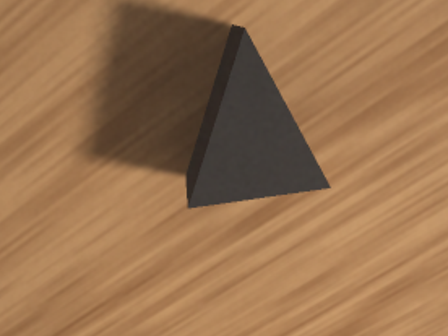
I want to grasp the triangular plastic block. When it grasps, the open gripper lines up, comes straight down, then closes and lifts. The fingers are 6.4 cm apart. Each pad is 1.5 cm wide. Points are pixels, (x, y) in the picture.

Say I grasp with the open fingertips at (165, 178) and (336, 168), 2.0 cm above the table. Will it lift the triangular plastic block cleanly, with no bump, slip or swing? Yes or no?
Yes
